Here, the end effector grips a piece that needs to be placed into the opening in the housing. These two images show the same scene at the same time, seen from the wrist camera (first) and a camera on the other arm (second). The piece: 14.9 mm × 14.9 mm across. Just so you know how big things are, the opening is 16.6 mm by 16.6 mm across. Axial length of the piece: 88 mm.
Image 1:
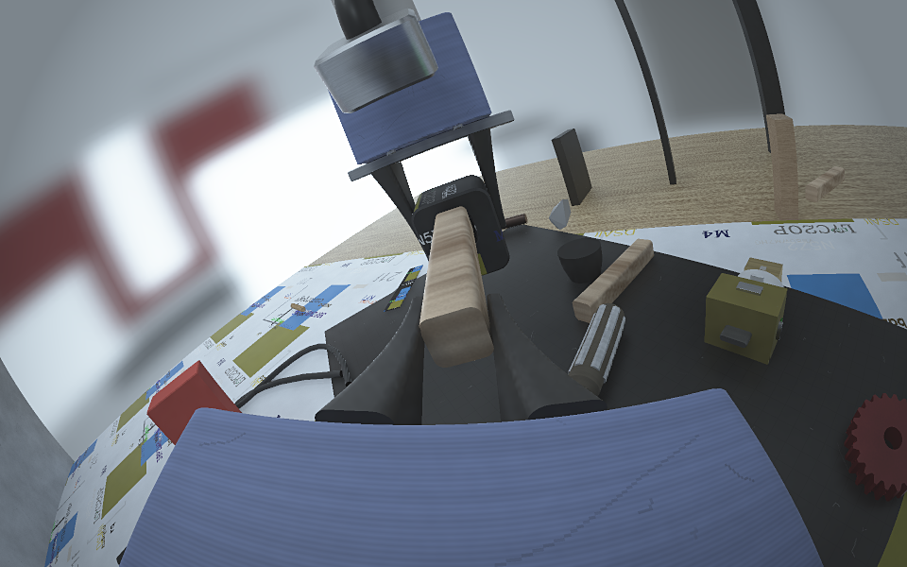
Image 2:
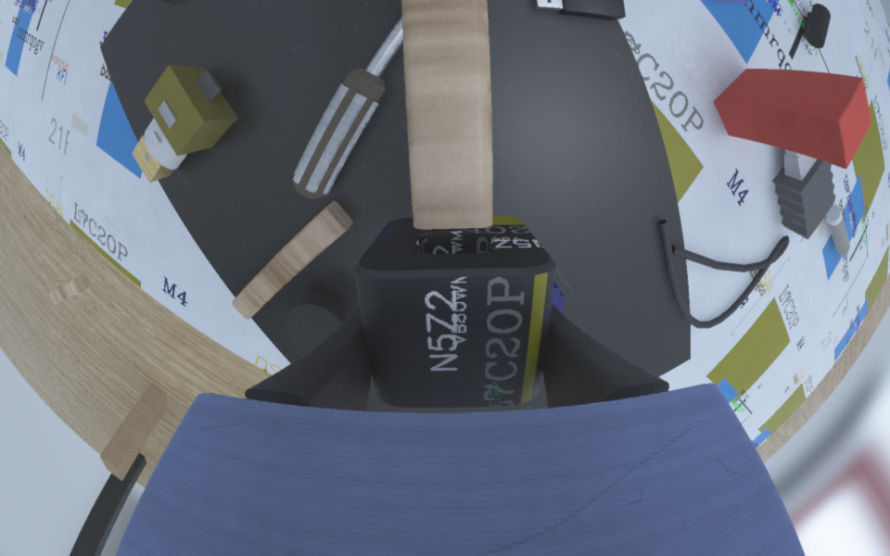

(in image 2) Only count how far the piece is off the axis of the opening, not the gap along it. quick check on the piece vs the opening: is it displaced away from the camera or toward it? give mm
toward the camera, 7.1 mm

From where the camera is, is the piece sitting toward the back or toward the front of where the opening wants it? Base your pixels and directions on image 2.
front

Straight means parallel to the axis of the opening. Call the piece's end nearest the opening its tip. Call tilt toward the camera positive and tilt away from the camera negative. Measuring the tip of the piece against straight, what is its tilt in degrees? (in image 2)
-2°

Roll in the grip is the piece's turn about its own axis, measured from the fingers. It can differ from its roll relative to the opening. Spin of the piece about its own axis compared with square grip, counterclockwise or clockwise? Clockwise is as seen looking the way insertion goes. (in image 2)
Counterclockwise
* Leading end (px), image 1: [454, 224]
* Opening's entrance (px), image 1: [458, 232]
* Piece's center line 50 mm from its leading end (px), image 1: [455, 270]
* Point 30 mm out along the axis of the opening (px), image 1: [460, 258]
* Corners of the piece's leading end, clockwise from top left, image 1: [433, 215], [464, 204], [474, 234], [444, 243]
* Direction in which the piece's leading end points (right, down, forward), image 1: [-0.01, -0.46, 0.89]
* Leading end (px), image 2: [453, 217]
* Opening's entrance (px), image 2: [454, 240]
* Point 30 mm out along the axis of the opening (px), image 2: [451, 106]
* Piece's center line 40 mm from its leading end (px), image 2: [445, 18]
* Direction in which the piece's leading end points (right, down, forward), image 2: [0.04, 0.90, 0.43]
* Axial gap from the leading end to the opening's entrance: 6.9 mm
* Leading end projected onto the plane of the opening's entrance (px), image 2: [454, 250]
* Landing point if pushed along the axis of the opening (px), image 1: [454, 219]

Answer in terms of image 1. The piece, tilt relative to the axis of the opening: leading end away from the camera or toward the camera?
Away
